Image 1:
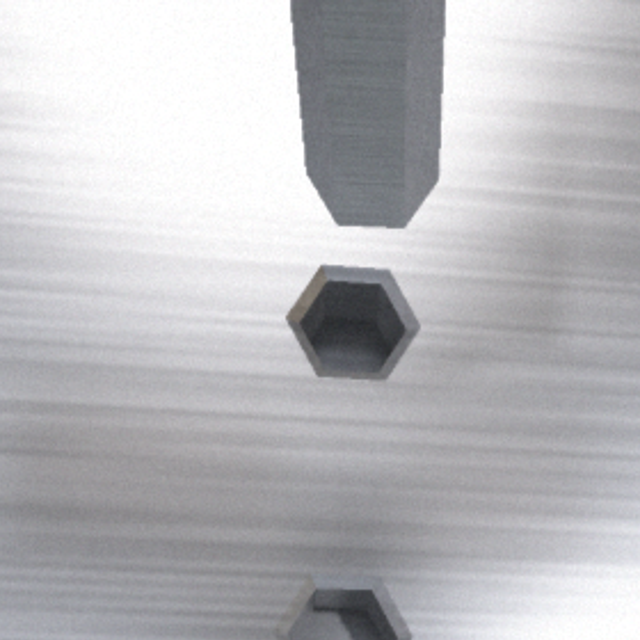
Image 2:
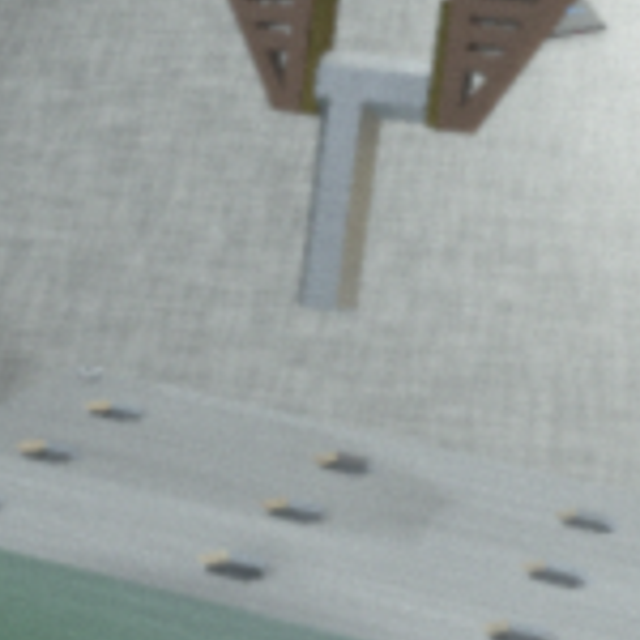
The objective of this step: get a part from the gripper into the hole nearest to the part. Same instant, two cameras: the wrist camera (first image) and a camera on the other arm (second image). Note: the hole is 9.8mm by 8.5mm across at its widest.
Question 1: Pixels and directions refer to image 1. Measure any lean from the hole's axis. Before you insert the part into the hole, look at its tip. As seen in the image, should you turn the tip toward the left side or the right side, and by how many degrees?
The left side, 5 degrees
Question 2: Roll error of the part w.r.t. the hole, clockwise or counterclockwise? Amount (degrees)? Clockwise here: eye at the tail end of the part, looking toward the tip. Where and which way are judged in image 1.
0 degrees
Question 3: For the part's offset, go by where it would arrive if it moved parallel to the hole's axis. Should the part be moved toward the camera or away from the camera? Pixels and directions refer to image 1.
away from the camera
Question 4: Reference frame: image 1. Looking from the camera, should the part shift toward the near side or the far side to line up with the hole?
Far side
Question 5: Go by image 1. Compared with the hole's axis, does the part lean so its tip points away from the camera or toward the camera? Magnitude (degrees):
9 degrees toward
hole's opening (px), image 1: (353,322)
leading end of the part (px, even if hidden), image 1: (372,181)
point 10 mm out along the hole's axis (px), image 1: (358,283)
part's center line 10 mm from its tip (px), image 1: (370,94)
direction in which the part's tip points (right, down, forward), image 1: [-0.10, 0.31, 0.94]
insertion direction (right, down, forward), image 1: [-0.17, 0.16, 0.97]
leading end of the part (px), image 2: (326,309)
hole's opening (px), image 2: (295,510)
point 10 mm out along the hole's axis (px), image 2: (305,449)
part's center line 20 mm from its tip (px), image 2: (343,177)
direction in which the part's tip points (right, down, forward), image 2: [-0.13, 0.97, 0.18]
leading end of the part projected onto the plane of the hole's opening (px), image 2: (294,511)
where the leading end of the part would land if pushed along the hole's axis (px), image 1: (353,330)
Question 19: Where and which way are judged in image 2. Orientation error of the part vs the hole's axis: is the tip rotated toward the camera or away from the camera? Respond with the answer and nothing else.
toward
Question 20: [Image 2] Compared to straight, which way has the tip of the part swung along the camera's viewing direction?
Toward the camera
